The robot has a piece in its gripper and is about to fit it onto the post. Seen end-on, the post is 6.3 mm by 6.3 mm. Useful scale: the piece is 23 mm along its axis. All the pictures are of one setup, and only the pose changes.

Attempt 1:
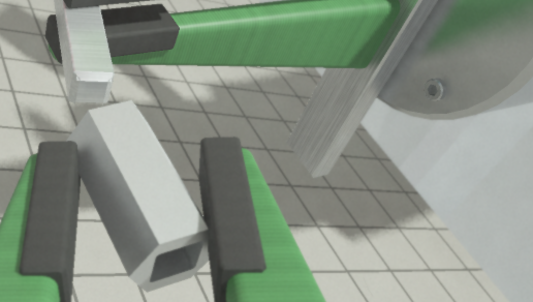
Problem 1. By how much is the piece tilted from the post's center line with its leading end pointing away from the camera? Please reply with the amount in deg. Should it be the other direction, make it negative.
-4
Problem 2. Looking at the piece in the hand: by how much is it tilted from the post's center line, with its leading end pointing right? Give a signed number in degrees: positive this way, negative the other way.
-14
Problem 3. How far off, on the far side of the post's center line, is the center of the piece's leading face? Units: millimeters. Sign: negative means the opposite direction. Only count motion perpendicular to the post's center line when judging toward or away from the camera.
+2
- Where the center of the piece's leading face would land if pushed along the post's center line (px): x=99, y=97

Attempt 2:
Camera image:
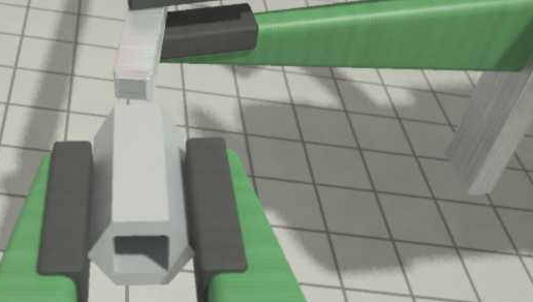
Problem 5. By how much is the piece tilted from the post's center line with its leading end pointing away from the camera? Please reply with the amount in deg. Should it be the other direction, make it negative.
+10
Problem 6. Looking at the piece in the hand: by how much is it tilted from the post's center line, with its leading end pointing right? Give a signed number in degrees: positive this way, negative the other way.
-7
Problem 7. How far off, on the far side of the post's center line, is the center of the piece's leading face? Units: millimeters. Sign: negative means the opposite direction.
-1
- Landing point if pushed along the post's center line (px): x=146, y=86

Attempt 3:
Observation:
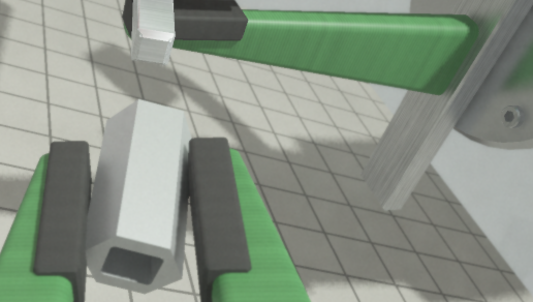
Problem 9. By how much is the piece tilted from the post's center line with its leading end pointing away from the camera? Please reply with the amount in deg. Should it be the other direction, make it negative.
-7
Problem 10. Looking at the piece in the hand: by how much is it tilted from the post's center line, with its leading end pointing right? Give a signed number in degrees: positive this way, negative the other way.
+6
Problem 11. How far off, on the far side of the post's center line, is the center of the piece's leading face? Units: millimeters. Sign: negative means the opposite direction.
+2
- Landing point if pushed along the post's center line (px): x=150, y=60

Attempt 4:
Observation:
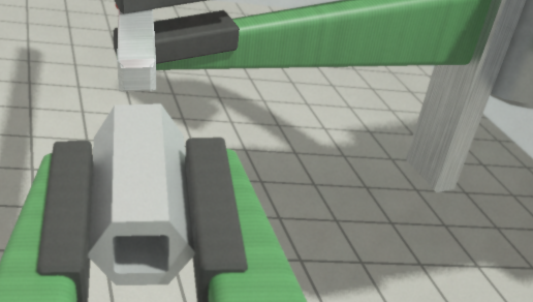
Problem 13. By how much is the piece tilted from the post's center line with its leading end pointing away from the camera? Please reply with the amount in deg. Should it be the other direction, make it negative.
0
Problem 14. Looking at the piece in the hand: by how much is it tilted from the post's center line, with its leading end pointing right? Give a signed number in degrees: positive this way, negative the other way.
0
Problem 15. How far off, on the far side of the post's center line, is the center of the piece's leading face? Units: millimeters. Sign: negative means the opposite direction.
0
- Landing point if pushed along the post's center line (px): x=137, y=78

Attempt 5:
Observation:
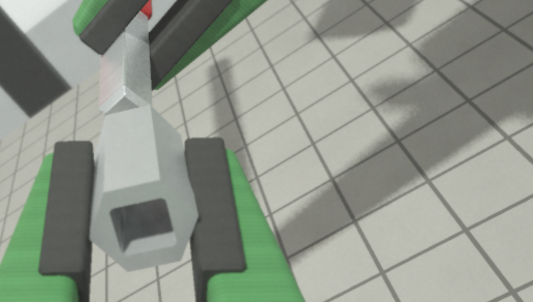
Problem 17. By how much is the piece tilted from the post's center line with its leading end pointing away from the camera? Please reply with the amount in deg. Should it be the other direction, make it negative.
+14
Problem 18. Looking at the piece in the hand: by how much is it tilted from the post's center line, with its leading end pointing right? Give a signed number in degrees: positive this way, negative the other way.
-1
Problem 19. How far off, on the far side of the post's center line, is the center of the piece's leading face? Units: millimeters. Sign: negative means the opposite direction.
0
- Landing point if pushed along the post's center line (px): x=136, y=114

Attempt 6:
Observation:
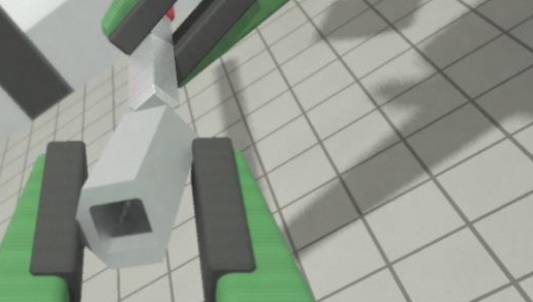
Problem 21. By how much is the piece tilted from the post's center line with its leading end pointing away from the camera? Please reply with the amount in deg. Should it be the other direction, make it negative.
+14
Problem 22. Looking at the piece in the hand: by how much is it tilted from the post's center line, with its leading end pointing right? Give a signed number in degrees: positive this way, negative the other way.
+11
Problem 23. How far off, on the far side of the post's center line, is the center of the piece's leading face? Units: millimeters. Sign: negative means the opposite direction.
-4
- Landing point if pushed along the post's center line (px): x=153, y=91

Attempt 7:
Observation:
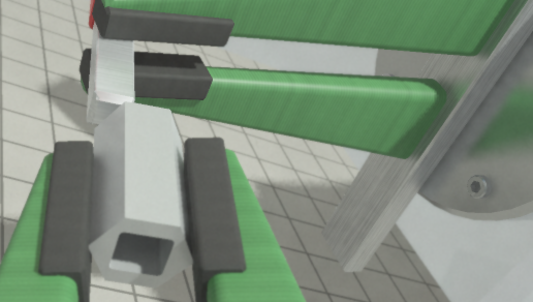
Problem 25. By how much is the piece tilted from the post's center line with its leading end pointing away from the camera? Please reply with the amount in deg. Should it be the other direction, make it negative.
0
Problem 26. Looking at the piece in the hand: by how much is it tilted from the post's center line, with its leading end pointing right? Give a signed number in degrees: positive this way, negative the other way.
0
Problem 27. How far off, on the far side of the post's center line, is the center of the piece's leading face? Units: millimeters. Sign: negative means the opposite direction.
+1
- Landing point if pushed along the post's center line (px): x=138, y=119

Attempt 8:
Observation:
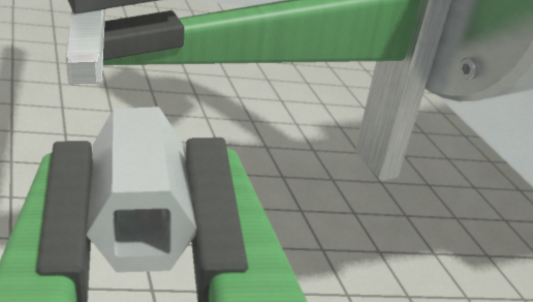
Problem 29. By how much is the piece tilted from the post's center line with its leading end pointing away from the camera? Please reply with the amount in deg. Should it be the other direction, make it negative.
+11
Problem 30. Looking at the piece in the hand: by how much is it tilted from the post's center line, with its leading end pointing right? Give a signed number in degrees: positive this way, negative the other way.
0
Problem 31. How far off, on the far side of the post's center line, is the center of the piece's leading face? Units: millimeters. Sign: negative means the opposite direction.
-5
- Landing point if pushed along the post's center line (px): x=135, y=51
